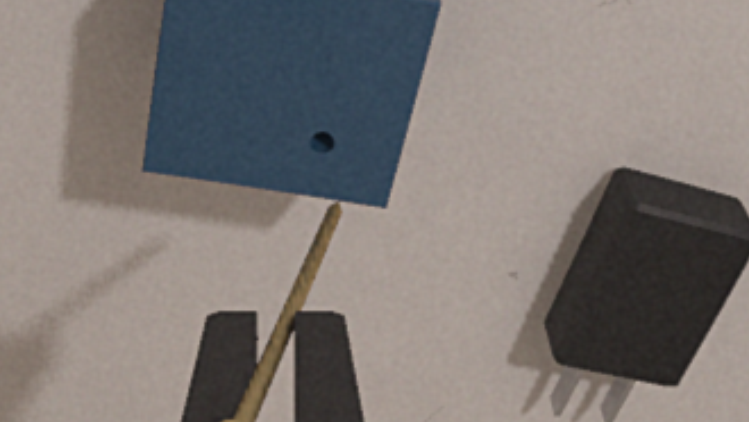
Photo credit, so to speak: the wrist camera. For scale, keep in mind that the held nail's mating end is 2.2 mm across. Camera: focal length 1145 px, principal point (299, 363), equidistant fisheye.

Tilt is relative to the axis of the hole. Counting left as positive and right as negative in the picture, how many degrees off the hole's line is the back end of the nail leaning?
10.5°
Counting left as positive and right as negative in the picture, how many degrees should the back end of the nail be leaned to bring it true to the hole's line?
-10.5°
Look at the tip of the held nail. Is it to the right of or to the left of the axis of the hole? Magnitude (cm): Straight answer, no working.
0.20 cm right
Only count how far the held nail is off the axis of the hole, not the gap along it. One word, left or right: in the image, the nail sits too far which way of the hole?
right
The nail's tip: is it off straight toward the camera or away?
Away, by 10.6°.
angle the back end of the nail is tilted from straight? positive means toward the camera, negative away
+10.6°
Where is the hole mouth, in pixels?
(322, 142)
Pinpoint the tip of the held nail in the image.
(338, 202)
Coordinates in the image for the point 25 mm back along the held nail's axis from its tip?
(305, 277)
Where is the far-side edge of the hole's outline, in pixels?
(322, 153)
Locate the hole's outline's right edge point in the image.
(334, 142)
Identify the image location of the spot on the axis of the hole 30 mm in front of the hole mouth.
(325, 251)
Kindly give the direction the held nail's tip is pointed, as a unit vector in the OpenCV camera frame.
[0.19, -0.50, 0.85]
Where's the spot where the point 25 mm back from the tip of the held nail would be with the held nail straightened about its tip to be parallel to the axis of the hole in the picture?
(343, 308)
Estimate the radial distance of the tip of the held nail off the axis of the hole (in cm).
0.20
